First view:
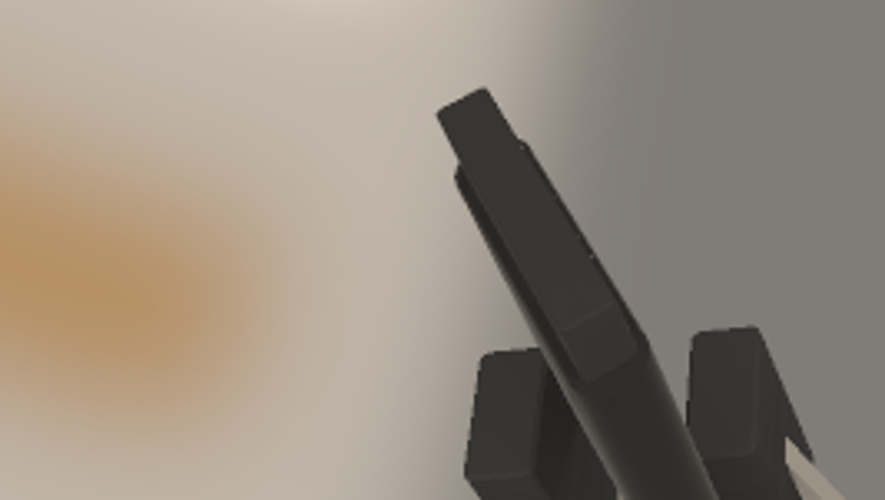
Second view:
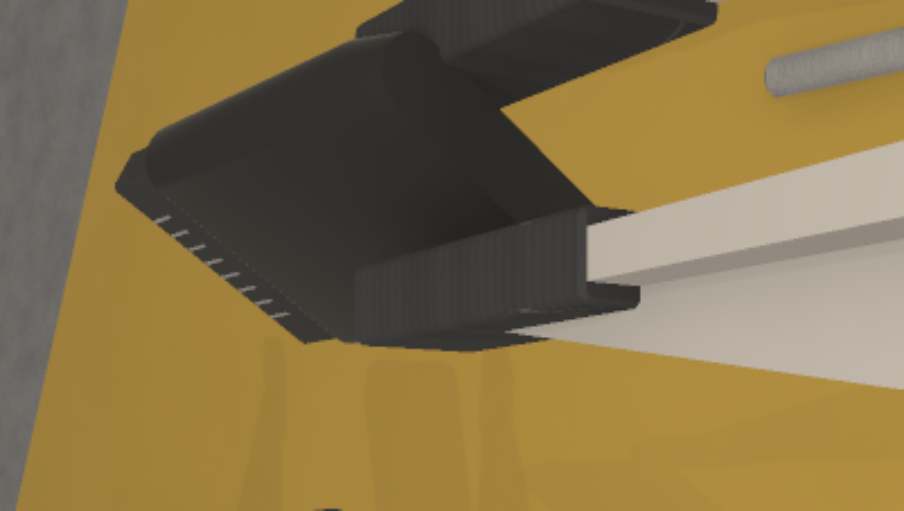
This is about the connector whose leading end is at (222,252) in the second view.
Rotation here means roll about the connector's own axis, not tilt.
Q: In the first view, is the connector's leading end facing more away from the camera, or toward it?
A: toward
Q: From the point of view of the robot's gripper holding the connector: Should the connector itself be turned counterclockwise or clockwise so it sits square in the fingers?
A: counterclockwise
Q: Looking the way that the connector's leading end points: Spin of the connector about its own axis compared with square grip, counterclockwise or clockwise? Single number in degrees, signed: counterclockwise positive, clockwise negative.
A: -31
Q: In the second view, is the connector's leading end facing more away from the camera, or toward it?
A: away
